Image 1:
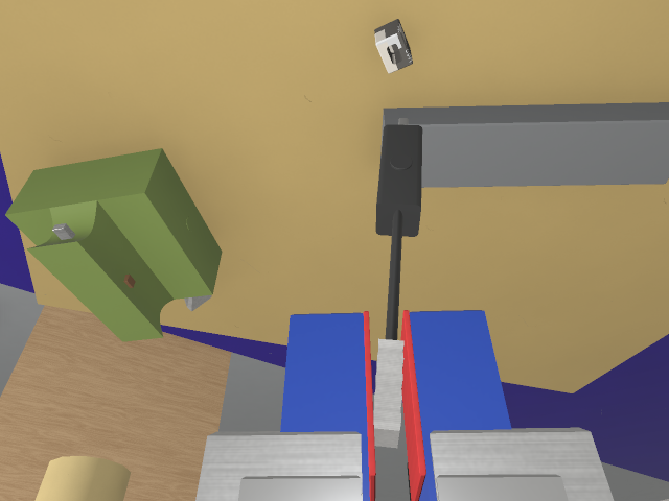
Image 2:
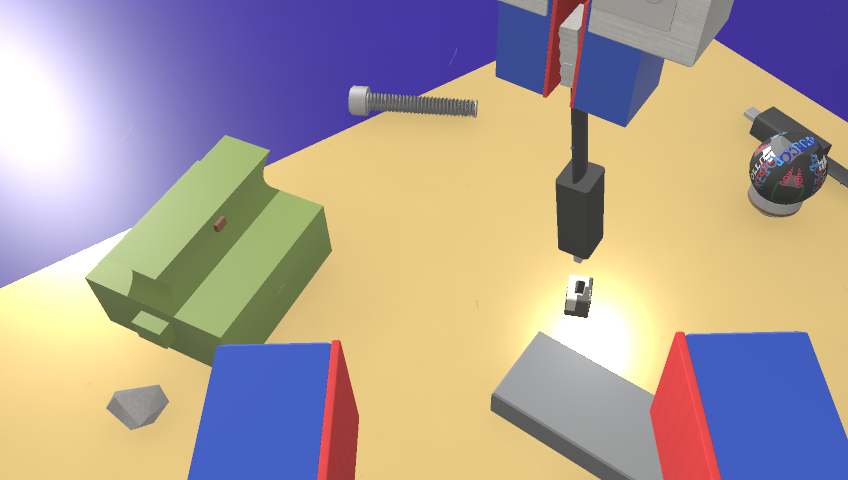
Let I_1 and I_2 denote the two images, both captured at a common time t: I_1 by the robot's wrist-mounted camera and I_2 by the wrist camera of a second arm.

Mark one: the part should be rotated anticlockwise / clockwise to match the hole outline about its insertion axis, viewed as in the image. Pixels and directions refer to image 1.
anticlockwise
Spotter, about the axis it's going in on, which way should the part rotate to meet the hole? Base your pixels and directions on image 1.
Counterclockwise
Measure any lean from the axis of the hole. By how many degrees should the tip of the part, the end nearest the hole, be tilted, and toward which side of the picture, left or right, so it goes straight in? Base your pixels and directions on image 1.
6.9° to the left
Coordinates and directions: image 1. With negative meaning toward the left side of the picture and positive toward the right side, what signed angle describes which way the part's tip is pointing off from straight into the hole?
+6.9°
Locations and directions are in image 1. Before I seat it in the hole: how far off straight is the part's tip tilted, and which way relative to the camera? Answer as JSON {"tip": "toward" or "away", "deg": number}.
{"tip": "toward", "deg": 2.0}
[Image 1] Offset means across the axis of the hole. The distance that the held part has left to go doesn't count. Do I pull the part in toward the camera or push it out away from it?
Pull it in toward the camera, 7.8 mm.
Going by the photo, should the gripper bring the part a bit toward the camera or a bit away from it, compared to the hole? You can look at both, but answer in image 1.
A bit toward the camera, 7.8 mm.
